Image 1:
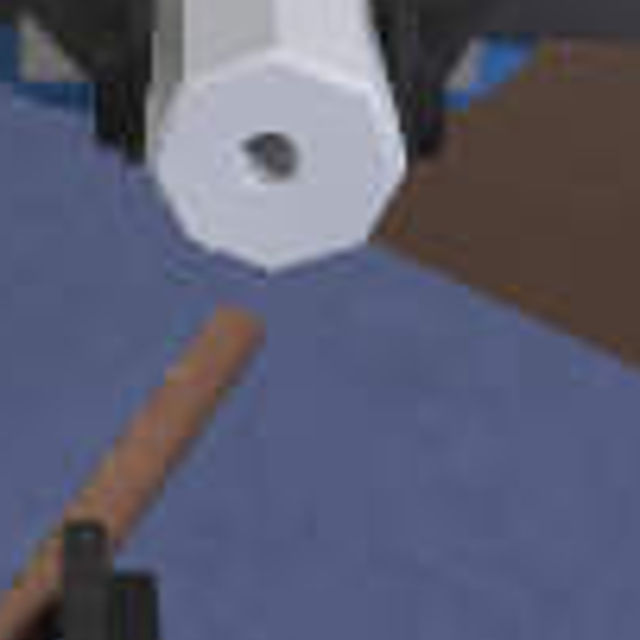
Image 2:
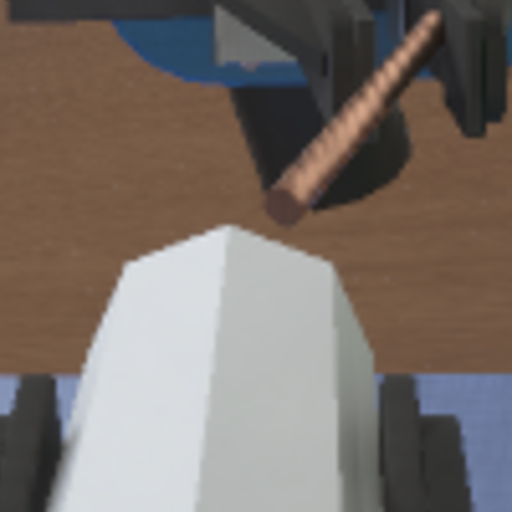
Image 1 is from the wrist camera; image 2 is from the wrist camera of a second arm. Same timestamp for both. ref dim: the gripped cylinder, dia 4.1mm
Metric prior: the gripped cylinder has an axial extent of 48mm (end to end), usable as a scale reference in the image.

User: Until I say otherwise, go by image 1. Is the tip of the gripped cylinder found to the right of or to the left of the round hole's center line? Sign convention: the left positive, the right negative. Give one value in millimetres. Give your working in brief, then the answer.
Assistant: Tip at [236, 330], round hole at [267, 161]
Gap along the axis ≈ 22.6 mm
Pushed straight in, it lands at [231, 163]
Its miss has a component of 36.6 px to the left
Scale that way ≈ 11.84 px/mm
Offset = 36.6 / 11.84 = 3.1 mm
Answer: 3.1
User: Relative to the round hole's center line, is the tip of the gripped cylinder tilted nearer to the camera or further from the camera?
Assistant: Further
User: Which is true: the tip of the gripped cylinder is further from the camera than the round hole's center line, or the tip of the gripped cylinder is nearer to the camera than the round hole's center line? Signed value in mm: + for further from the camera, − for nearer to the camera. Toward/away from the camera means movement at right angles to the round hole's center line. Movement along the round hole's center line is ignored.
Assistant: 0.0
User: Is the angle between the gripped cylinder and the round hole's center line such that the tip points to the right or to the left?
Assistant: Right
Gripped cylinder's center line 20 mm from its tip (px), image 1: [115, 499]
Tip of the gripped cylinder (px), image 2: [283, 207]
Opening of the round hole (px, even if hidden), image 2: [238, 341]
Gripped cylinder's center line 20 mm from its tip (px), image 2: [357, 119]
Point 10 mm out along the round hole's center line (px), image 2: [244, 274]
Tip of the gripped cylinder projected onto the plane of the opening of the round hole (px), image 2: [277, 344]
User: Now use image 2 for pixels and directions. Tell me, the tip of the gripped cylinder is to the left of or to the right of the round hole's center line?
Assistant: Right
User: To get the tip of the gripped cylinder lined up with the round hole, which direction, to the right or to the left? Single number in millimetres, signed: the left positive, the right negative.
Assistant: 3.1
